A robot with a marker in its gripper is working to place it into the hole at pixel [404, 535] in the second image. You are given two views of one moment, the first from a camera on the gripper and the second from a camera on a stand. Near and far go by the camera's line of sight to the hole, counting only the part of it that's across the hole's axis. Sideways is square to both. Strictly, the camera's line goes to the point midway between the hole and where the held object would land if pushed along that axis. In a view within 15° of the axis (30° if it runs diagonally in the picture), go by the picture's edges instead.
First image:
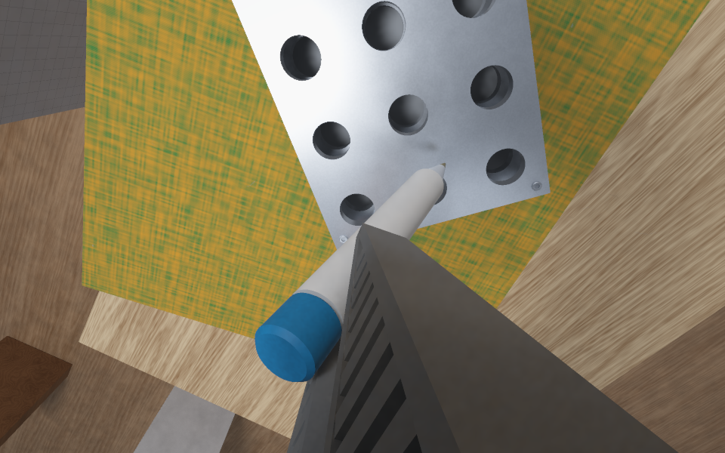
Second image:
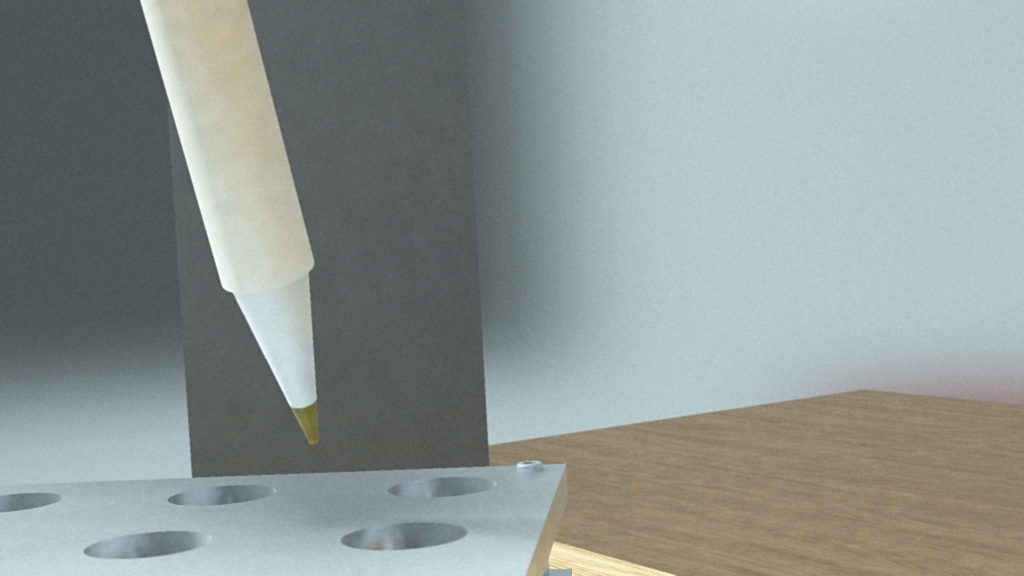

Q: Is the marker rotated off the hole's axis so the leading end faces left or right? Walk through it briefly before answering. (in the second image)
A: Leading end at (314, 442)
50 mm back along its center line: (220, 98)
If it were straight, that would be at (291, 78)
The difference has a component of 65.7 px left
At about 7.74 px/mm, that's 65.7 / 7.74 = 8.5 mm
Its back end leans asin(8.5 / 50) = 10° that way, so its leading end points right
=> Right

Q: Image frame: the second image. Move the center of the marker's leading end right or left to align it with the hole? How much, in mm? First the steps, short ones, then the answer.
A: Leading end at (314, 442), hole at (404, 535)
Gap along the axis ≈ 11.6 mm
Pushed straight in, it lands at (319, 525)
Its miss has a component of 84.3 px left
Scale that way ≈ 7.45 px/mm
Offset = 84.3 / 7.45 = 11.3 mm
=> Right, 11.3 mm

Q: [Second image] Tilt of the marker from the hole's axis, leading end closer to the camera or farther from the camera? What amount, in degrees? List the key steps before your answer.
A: If it were straight, the marker would be seen about 82° from end-on
It's seen about 63° from end-on
Its back end leans 82 - 63 = 19° closer to the camera, so its leading end points farther from the camera
=> Farther, 19°

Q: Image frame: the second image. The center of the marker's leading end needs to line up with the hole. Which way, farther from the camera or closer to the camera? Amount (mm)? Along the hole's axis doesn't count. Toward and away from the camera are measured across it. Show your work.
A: The second image: leading end at (314, 442), hole at (404, 535)
The first image: leading end at (444, 164), hole at (428, 189)
Let g be the gap along the axis, d the offset away from the second image's camera, and s the offset to the right in the second image
s ≈ -11.3 mm
In the second image it looks 13.6 mm out along the axis: 0.98 g + 0.21 d + 0.01 s = 13.6
In the first image it looks 9.1 mm across the axis (right is positive): 0.98 d + 0.18 s = 9.1
Solving: g = 11.6 mm, d = 11.4 mm
=> Closer, 11.4 mm
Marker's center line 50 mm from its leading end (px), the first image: (404, 212)
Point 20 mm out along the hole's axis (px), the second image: (395, 385)
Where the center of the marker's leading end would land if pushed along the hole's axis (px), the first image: (440, 156)
